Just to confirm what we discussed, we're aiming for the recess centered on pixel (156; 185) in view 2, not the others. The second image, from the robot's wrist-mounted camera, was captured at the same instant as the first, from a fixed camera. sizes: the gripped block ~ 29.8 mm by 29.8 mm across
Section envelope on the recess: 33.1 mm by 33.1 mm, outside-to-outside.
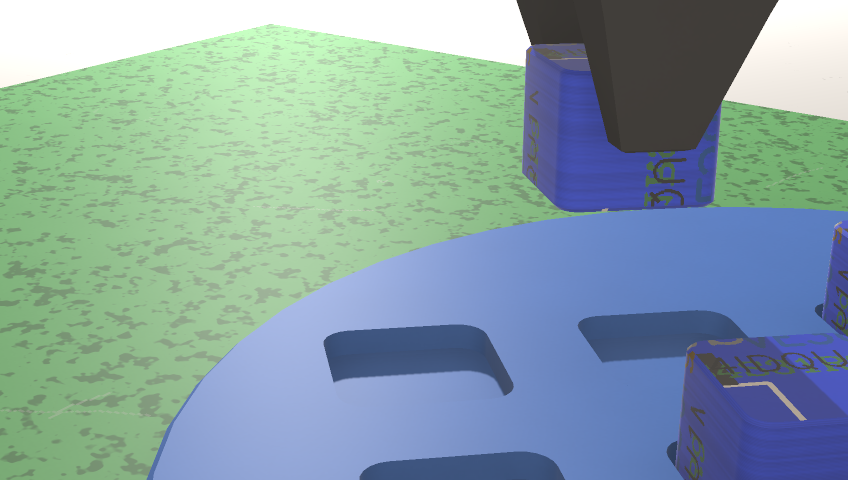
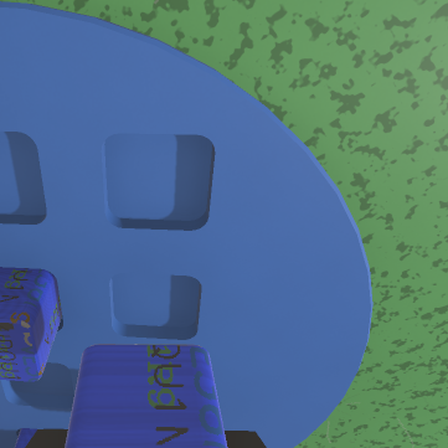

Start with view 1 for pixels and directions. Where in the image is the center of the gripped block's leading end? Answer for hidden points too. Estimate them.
[614, 188]

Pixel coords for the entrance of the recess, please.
[415, 363]

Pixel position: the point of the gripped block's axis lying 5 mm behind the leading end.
[615, 162]

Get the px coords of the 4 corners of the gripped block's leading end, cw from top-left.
[521, 172], [659, 167], [715, 206], [562, 213]

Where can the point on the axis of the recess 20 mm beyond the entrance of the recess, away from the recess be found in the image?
[417, 266]

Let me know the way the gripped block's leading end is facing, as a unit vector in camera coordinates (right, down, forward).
[-0.01, 0.95, 0.30]

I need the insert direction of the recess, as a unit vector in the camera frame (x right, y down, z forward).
[-0.02, 0.94, 0.35]

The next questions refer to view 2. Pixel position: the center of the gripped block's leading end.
[145, 382]

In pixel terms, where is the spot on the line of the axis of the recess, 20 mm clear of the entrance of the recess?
[155, 225]

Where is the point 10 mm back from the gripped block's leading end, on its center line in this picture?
[145, 432]

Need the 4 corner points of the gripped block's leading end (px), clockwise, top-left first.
[84, 343], [207, 344], [199, 415], [92, 414]

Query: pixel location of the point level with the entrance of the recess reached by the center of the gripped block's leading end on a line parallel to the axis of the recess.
[150, 276]

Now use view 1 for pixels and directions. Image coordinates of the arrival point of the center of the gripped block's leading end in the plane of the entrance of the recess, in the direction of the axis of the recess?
[602, 354]

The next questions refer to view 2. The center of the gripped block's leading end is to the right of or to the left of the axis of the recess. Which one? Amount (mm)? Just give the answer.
0.9 mm left

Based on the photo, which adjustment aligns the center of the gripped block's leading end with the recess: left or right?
Right

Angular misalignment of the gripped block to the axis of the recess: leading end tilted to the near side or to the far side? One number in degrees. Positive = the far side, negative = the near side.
0

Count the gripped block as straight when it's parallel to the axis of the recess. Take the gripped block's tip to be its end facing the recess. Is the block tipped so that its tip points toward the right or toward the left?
Its tip points toward the left.

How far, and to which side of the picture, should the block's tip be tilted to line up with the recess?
3° to the right

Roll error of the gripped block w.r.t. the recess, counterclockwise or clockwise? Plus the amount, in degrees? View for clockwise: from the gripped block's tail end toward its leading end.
0 degrees

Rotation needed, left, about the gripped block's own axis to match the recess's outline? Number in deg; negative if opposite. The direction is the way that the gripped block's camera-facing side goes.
0

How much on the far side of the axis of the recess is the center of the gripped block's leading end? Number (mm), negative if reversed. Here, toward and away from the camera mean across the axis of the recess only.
36.8

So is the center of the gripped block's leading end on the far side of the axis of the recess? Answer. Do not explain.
Yes

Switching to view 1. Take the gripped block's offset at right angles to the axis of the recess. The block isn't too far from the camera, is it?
Yes, it is.

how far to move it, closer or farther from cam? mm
closer, 7.9 mm
